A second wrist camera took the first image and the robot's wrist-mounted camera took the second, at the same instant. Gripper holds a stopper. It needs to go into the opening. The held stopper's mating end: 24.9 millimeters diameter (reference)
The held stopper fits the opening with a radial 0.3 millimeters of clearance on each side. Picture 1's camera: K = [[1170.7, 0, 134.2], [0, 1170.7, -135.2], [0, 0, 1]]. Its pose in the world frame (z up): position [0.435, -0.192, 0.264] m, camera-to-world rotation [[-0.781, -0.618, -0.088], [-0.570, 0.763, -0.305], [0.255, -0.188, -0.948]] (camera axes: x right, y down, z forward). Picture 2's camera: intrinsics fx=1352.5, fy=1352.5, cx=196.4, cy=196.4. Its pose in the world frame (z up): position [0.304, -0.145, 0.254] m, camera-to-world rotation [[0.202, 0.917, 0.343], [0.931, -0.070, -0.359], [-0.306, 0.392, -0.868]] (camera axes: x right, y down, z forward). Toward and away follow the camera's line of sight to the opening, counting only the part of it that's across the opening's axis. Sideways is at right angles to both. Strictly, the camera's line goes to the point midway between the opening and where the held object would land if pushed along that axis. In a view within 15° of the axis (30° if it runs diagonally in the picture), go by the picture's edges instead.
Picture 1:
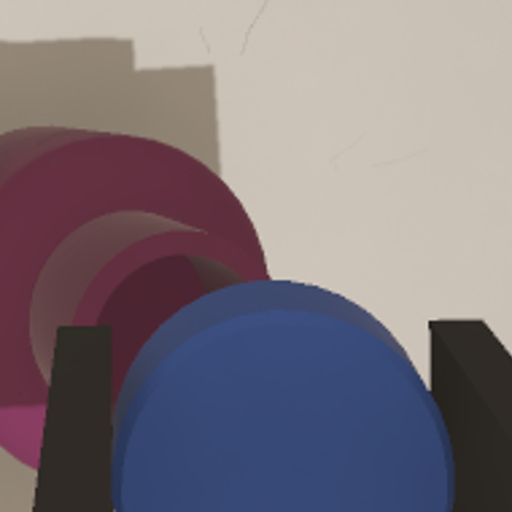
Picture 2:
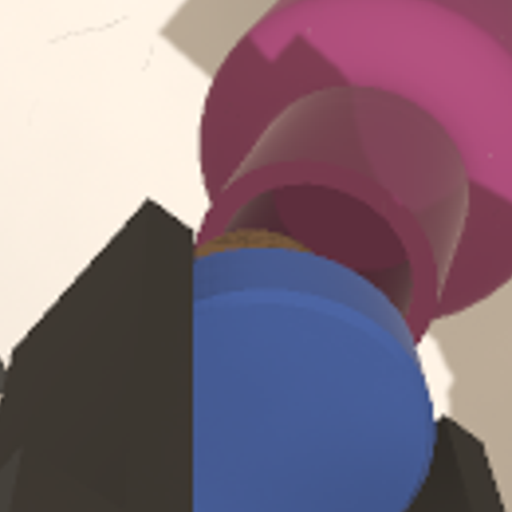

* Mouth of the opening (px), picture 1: x=182, y=353
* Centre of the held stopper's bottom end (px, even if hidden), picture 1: x=252, y=365
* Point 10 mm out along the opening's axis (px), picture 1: x=205, y=369
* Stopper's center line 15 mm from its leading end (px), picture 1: x=267, y=422
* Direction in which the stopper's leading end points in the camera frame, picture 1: [-0.01, 0.00, 1.00]
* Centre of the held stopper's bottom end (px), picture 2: x=251, y=304
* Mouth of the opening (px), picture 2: x=313, y=276
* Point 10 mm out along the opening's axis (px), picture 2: x=293, y=312
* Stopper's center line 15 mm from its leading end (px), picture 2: x=256, y=372
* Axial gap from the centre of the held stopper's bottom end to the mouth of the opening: 13.9 mm
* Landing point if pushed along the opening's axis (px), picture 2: x=281, y=253
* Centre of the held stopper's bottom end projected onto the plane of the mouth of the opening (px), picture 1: x=216, y=343

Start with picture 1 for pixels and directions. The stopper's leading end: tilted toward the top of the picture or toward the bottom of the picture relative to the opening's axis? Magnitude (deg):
11 degrees up

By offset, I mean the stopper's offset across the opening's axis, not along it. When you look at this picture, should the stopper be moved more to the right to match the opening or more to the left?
left

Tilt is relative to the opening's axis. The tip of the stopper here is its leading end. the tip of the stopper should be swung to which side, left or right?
left

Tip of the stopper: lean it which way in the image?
Left

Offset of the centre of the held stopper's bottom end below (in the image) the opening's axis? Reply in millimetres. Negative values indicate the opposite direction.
-1.0
